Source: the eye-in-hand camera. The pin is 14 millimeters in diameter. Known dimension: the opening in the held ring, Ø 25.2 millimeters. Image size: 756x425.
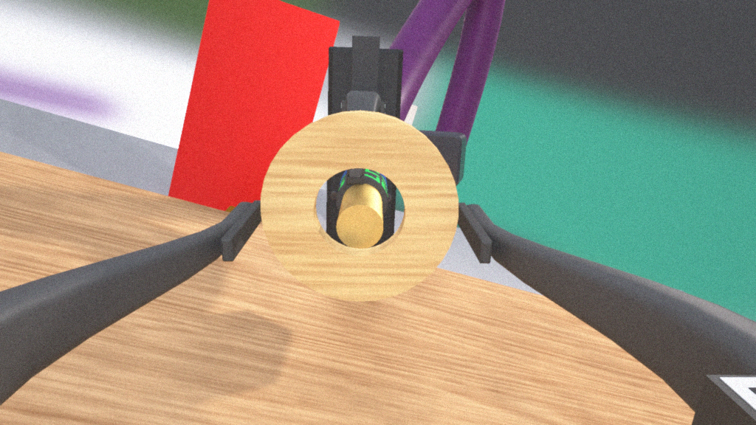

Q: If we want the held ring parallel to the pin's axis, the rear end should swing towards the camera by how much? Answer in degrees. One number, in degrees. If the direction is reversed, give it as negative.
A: 0
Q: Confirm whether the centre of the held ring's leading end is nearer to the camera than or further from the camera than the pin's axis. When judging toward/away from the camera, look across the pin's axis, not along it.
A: Nearer
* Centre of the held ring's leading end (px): (360, 207)
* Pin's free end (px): (359, 227)
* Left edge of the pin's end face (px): (336, 225)
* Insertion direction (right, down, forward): [0.00, -0.30, 0.95]
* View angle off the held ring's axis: 17°
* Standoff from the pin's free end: 4.1 mm
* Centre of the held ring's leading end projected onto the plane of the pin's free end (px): (360, 203)
